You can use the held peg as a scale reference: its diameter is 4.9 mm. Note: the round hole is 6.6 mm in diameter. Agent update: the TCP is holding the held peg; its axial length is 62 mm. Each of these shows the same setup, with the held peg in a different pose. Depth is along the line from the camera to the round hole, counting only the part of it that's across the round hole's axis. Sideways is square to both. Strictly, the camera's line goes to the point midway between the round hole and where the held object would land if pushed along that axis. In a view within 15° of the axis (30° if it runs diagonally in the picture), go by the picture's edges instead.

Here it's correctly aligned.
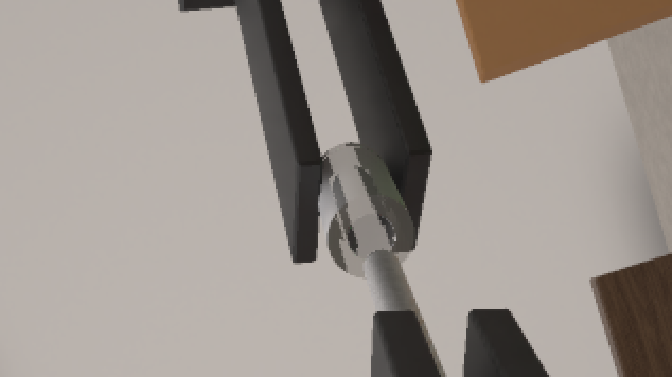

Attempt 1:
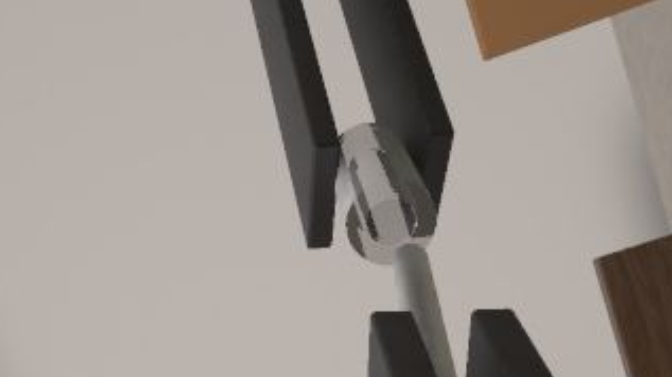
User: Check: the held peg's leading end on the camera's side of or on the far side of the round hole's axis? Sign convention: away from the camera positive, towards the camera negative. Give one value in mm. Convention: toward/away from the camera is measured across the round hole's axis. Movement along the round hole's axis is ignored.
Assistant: 3.3
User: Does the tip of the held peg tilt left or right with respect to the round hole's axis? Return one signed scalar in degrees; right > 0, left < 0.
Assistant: 4
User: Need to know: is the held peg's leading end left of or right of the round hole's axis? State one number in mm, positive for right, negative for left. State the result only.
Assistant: 0.4
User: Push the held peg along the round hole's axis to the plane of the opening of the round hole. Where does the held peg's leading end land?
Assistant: (402, 242)

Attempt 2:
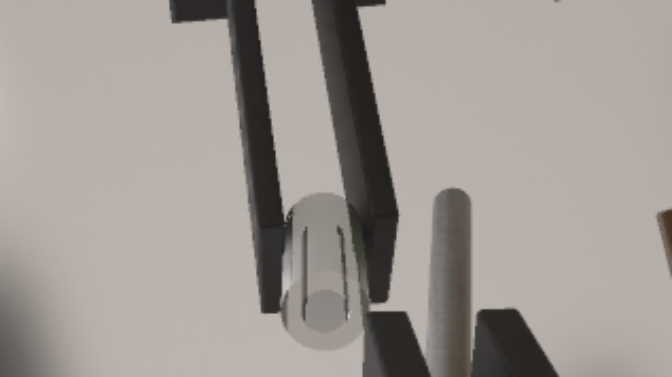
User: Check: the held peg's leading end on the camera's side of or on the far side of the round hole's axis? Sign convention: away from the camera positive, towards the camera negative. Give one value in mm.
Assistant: -13.8
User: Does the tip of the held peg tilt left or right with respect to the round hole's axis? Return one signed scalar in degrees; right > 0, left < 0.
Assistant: 8
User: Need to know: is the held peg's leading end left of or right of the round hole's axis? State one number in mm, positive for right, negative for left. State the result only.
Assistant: 18.6
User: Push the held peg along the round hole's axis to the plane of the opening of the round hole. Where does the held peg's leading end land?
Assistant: (449, 194)

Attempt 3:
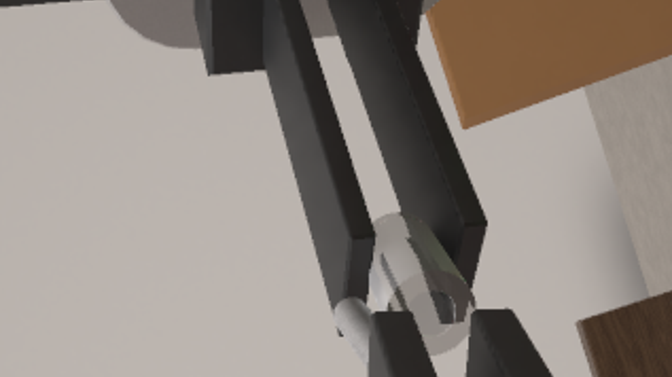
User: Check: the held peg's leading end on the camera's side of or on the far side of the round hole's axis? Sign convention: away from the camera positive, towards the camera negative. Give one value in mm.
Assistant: -5.3
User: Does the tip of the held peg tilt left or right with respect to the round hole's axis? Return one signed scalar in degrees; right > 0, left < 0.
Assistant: -6
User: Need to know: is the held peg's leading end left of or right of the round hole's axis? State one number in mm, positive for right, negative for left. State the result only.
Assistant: -9.9
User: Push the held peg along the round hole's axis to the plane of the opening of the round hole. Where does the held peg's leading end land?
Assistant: (349, 311)

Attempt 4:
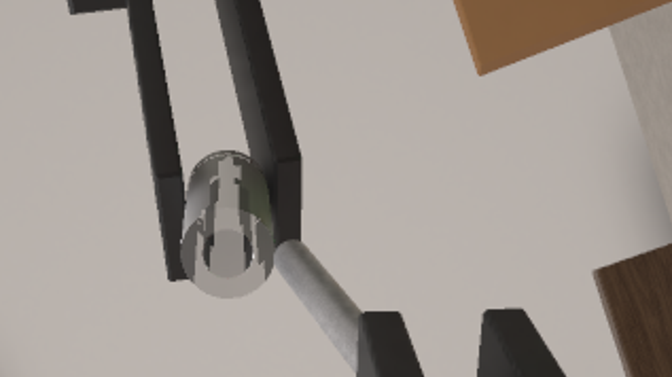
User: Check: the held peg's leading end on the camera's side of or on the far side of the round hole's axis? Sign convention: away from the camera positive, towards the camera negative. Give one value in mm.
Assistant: 0.7
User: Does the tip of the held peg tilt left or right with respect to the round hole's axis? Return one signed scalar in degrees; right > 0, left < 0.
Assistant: -14
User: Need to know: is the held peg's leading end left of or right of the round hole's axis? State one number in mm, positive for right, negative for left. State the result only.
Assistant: 8.1
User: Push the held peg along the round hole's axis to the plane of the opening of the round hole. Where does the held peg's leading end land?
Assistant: (290, 254)

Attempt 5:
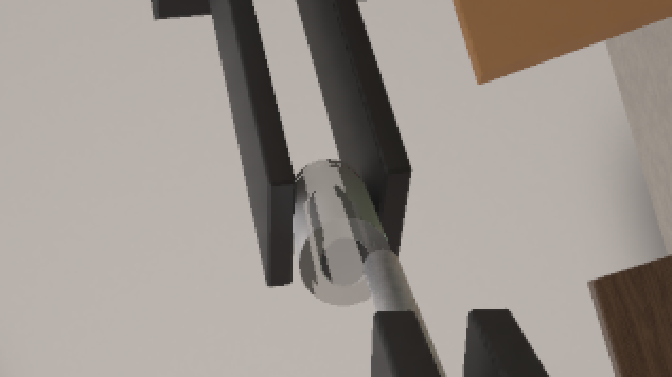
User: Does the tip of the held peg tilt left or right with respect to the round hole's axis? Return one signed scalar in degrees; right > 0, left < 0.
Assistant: 0
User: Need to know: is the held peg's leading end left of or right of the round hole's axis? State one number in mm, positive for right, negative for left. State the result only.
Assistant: 4.4
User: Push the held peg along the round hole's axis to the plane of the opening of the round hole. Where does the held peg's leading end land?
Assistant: (379, 261)

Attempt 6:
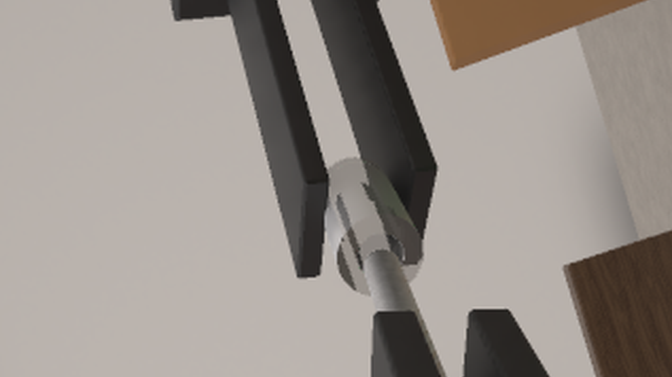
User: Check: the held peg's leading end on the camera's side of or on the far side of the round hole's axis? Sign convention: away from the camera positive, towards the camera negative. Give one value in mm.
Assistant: -3.2
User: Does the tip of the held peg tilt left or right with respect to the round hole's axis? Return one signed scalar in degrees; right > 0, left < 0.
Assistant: 1
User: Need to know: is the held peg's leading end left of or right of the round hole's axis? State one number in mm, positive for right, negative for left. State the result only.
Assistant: -0.4
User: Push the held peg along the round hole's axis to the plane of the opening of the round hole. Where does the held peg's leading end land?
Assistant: (369, 238)
